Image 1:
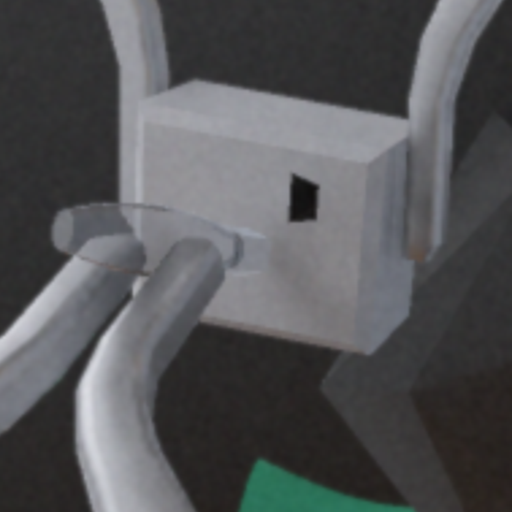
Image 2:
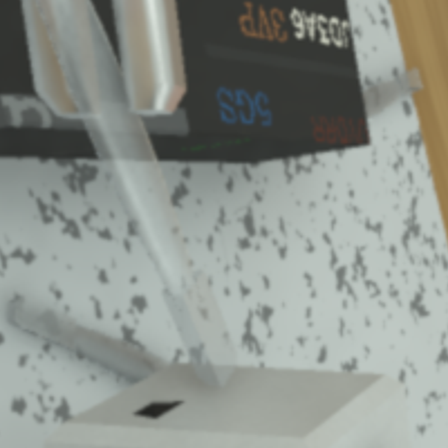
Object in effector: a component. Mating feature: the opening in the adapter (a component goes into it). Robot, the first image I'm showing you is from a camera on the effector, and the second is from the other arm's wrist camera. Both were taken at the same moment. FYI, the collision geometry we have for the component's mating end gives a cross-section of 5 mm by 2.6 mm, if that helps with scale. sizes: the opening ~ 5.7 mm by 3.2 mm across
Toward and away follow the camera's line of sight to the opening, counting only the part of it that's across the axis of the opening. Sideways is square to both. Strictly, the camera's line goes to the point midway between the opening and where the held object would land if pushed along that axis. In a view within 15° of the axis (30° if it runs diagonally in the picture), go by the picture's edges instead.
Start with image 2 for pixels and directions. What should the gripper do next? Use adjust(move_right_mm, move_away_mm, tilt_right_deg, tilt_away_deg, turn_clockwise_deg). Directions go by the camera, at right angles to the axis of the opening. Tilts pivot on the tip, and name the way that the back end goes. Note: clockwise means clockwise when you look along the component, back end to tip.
adjust(-6.6, -3.5, 12, 15, 1)
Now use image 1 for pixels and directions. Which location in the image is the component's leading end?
(261, 254)
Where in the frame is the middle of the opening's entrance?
(303, 200)
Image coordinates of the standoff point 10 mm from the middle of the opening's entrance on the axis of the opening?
(267, 223)
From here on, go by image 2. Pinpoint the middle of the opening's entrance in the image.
(156, 409)
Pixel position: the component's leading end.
(220, 377)
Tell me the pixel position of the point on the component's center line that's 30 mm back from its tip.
(101, 93)
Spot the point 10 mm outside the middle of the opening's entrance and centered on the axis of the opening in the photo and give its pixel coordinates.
(138, 310)
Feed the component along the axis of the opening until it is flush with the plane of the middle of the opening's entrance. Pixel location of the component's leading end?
(223, 391)
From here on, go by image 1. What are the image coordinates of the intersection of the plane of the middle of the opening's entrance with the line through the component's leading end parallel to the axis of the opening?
(266, 250)
